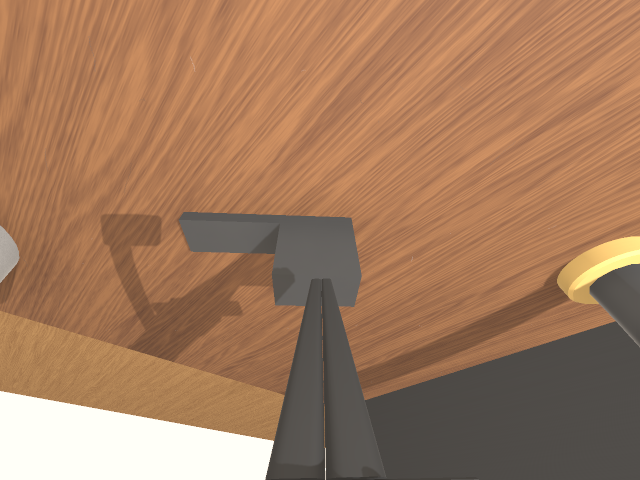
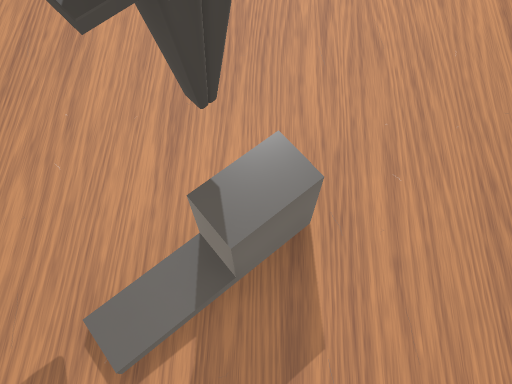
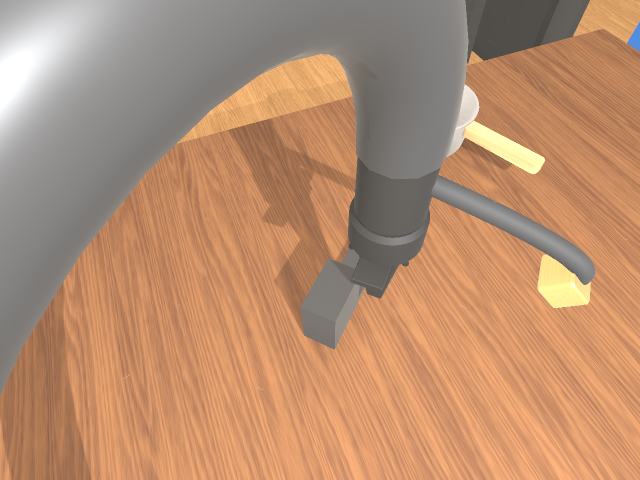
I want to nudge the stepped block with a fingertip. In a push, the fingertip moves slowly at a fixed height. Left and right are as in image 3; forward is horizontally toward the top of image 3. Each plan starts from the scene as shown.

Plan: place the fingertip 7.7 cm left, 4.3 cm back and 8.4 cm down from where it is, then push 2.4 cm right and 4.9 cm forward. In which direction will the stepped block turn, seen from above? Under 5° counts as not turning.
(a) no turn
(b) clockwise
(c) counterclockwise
a

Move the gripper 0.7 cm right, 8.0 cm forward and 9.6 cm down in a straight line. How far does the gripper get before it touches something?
About 11.4 cm

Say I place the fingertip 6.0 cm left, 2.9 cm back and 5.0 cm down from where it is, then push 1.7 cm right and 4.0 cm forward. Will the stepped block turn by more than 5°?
No

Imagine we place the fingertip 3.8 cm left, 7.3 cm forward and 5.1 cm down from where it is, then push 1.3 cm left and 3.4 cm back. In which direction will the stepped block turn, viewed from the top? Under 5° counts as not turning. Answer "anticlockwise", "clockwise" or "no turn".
anticlockwise

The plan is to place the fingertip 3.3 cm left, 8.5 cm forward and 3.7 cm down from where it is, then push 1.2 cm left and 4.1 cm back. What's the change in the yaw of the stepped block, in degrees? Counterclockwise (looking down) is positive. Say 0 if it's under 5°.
8

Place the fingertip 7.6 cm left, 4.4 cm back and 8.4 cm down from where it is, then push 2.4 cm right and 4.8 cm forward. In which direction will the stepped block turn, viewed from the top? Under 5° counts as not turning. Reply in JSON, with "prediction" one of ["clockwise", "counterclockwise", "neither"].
{"prediction": "neither"}

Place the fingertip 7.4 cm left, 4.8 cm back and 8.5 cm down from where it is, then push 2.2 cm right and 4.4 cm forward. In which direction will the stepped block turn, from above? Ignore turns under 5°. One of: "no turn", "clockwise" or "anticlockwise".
no turn

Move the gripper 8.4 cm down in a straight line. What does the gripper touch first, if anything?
Nothing

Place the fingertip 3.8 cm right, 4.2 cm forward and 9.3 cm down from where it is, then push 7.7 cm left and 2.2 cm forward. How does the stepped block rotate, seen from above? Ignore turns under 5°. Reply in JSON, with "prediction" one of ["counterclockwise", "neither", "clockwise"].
{"prediction": "counterclockwise"}

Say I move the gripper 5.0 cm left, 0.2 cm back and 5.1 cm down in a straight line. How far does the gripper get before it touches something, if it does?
About 4.2 cm
